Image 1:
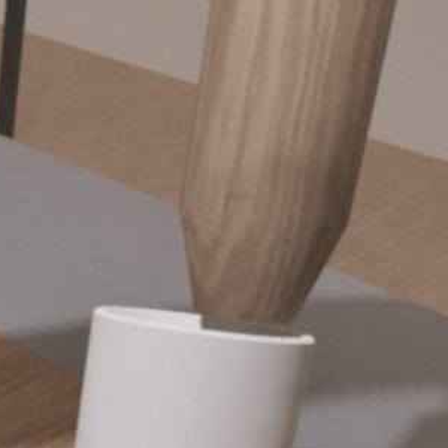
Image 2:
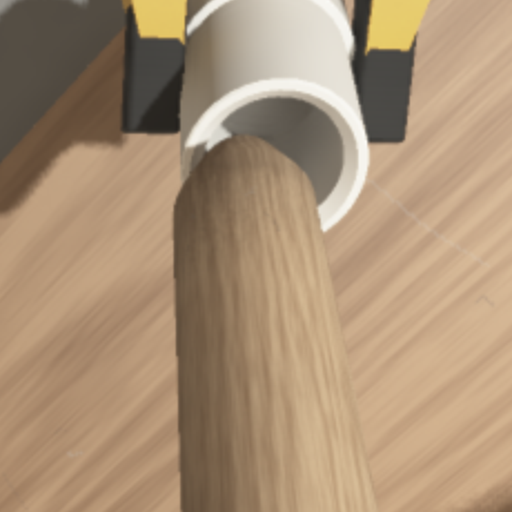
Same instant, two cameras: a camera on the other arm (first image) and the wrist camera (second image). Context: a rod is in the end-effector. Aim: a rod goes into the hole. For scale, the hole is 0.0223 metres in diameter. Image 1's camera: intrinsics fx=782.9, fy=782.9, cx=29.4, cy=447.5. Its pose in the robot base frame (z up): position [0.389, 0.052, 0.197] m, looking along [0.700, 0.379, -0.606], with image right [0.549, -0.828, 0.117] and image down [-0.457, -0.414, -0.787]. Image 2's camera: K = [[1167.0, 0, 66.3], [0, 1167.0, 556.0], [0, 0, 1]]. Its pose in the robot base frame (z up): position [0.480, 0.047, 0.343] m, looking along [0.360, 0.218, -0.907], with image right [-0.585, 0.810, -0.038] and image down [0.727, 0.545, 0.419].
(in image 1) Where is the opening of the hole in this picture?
[202, 322]
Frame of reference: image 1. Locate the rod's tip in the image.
[242, 315]
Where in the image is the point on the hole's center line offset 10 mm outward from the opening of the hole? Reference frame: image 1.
[215, 245]
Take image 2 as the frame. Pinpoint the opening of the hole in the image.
[273, 170]
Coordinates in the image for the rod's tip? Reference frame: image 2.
[239, 174]
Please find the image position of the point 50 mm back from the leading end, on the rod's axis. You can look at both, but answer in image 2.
[261, 364]
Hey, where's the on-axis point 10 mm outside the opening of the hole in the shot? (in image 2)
[277, 204]
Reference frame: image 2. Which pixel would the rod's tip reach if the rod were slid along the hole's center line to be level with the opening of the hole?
[239, 169]
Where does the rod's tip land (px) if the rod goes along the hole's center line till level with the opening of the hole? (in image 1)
[240, 326]
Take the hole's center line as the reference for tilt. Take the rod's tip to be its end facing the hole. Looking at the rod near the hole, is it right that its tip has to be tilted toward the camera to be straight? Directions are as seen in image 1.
Yes
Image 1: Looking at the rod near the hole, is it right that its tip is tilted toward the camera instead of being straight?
No
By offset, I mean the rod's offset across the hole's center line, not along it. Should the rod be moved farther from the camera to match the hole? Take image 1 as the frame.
No
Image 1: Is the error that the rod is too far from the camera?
Yes
